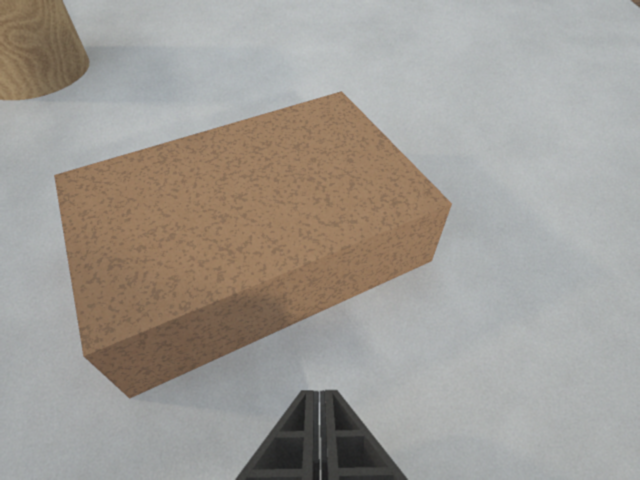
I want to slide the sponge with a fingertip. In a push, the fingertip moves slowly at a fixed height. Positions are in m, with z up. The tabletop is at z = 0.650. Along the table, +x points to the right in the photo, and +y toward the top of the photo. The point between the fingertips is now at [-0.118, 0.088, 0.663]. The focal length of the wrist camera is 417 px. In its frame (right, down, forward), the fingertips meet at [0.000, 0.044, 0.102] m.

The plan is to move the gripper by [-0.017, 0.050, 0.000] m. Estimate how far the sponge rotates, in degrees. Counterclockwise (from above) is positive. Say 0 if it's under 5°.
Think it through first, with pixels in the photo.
The push goes from [319, 420] to [266, 255].
In the photo, it goes mostly up.
The center of mass is at [252, 220].
The push's line passes through the center of mass.
Pushing up, through the center of mass, slides it with almost no turn.
Answer: 0

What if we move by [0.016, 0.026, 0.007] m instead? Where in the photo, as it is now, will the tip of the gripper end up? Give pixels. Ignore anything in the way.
[379, 311]

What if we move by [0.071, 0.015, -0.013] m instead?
[564, 377]

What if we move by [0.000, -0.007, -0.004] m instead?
[319, 455]

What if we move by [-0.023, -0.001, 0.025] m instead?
[203, 392]

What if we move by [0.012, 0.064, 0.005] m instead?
[355, 212]
